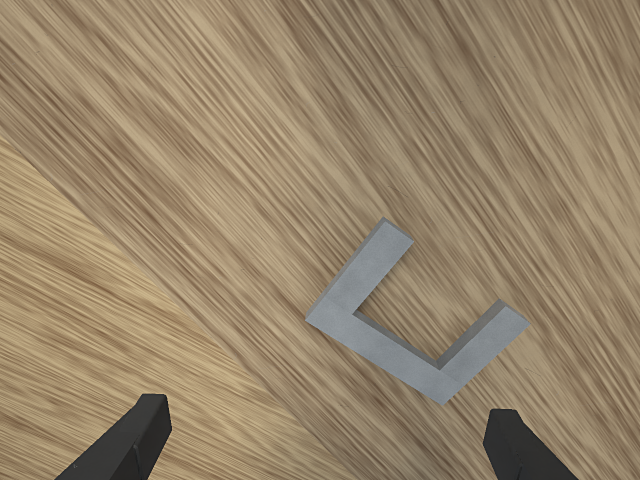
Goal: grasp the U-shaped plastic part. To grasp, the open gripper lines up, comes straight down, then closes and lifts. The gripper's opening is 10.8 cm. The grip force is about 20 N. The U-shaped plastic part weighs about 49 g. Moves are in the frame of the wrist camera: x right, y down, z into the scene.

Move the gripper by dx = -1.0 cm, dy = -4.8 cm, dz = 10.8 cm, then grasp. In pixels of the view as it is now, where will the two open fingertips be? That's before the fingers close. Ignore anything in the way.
(223, 258) and (393, 263)

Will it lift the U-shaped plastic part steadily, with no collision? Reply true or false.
false

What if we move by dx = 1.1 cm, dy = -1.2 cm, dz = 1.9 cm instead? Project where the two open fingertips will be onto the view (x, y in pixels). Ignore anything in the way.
(216, 358) and (490, 369)

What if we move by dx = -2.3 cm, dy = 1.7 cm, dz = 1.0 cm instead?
(119, 447) and (411, 461)

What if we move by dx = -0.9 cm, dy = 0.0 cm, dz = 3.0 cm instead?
(177, 380) and (433, 391)

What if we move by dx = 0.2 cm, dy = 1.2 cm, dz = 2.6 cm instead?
(200, 412) and (462, 424)

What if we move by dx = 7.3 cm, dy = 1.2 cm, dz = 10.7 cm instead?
(352, 352) and (525, 359)
